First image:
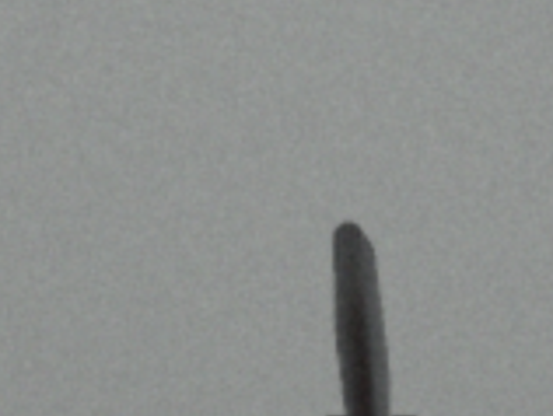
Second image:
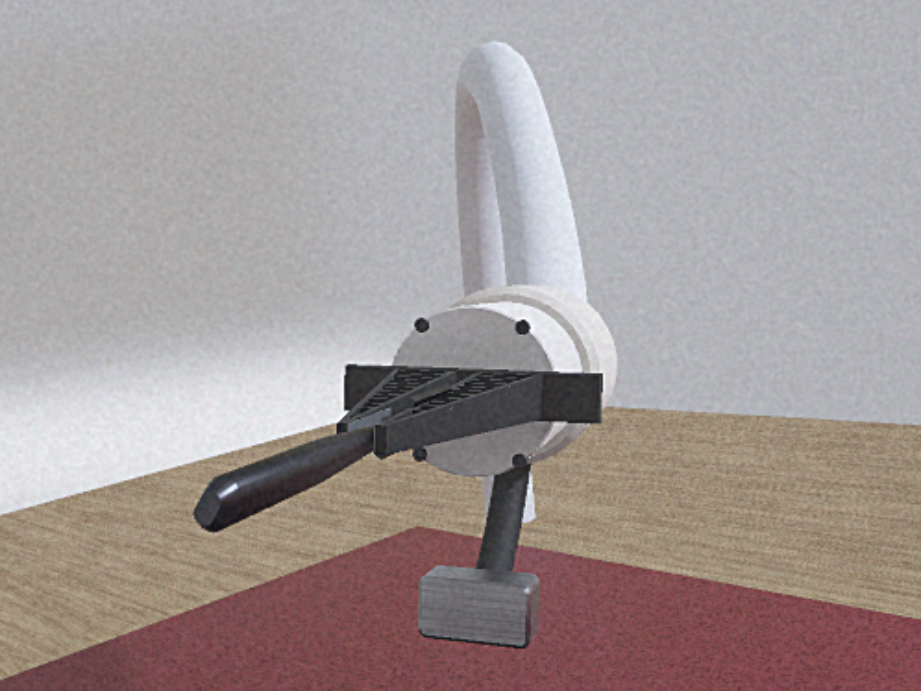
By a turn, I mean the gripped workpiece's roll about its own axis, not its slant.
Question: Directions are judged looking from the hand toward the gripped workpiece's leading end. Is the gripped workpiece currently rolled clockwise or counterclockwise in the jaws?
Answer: Counterclockwise

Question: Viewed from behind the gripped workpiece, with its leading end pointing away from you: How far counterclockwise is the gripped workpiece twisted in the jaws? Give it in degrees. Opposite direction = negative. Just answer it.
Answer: 30.0

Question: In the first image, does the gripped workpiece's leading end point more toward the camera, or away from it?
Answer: Away

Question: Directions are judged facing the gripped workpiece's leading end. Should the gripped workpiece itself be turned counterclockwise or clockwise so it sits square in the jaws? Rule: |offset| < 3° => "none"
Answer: Counterclockwise
